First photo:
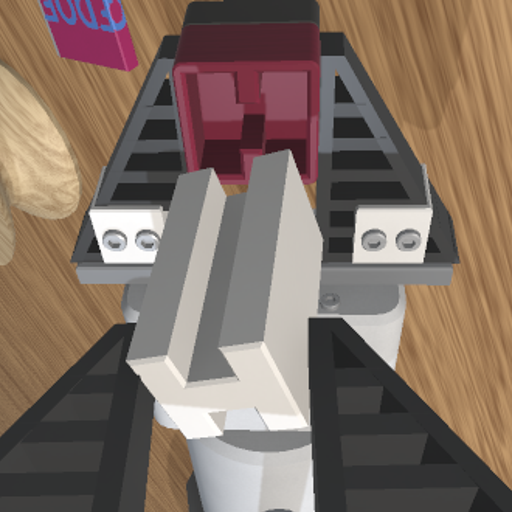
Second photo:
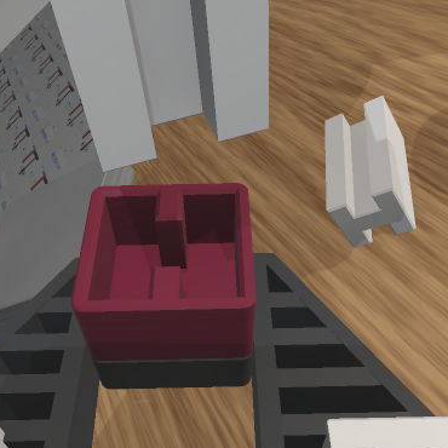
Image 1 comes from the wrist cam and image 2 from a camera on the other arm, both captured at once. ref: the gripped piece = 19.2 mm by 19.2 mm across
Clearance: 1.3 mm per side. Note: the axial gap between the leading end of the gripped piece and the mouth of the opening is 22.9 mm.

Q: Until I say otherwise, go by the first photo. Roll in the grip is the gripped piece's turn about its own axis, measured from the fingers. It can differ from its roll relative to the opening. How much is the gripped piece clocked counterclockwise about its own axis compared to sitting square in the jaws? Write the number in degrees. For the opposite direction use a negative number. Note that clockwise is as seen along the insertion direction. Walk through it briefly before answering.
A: Across its tip, its midline runs from (205, 216) to (304, 195)
Square in the fingers, that would run from (201, 204) to (307, 208)
So it's rolled about 17° counterclockwise
Answer: +17
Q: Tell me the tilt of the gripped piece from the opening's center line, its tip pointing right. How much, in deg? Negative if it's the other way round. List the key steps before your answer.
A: Tip at (253, 206)
30 mm back along its center line: (230, 341)
If it were straight, that would be at (242, 342)
The difference has a component of 12.3 px left
At about 6.93 px/mm, that's 12.3 / 6.93 = 1.8 mm
Its tail end leans asin(1.8 / 30) = 3° that way, so its tip points right
Answer: +3
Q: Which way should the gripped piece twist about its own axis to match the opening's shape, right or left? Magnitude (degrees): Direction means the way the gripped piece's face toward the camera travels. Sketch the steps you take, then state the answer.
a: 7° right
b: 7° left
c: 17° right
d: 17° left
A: Across its tip, its midline runs from (205, 216) to (304, 195)
Matched to the opening, that would run from (201, 204) to (307, 208)
So it's rolled about 17° left
Answer: c
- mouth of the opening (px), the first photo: (249, 129)
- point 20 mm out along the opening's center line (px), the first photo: (242, 196)
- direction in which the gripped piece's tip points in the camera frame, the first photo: [0.11, -0.79, 0.60]
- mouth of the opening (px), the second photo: (166, 239)
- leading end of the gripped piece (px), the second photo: (167, 107)
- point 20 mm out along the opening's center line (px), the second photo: (151, 130)
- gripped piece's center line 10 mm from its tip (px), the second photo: (153, 26)
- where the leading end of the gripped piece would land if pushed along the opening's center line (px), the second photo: (180, 237)
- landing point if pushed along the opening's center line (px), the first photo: (260, 127)
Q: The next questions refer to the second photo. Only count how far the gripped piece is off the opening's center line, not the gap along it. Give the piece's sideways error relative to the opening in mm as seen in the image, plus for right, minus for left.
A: +2.2 mm
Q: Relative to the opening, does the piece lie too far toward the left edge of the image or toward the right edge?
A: It lies too far toward the right edge.
